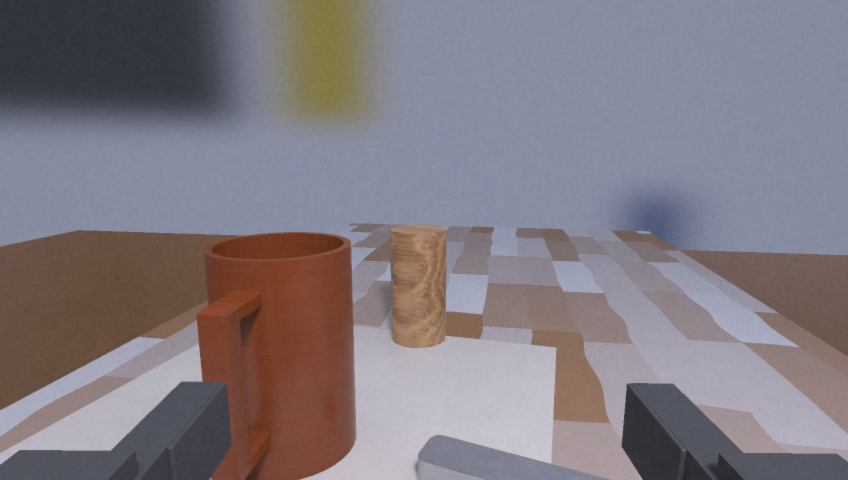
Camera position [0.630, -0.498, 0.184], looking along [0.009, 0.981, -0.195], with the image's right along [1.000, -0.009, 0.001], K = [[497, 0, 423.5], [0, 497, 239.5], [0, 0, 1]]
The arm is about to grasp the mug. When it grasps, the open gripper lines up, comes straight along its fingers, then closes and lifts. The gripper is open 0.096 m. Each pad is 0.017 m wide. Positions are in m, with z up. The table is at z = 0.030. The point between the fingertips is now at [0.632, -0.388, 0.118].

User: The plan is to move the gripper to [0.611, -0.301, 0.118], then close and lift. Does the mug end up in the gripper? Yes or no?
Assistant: No

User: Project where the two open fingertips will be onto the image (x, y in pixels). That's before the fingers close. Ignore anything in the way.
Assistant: [257, 301] and [488, 301]
